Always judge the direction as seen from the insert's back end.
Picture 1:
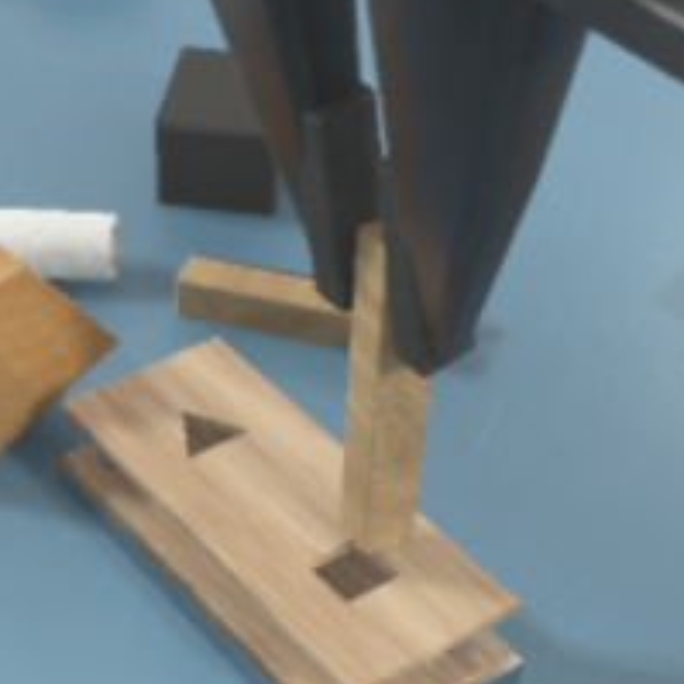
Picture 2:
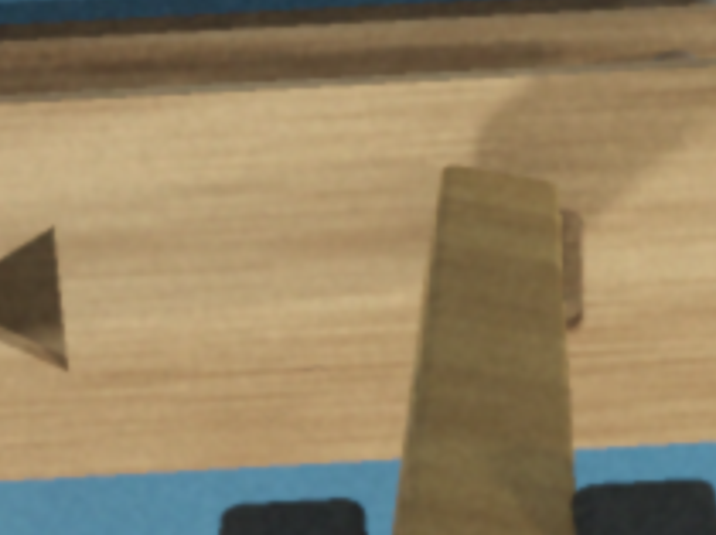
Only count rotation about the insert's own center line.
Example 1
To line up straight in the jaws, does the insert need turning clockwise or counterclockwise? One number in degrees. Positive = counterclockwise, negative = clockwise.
12

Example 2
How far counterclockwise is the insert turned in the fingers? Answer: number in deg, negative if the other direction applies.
-12
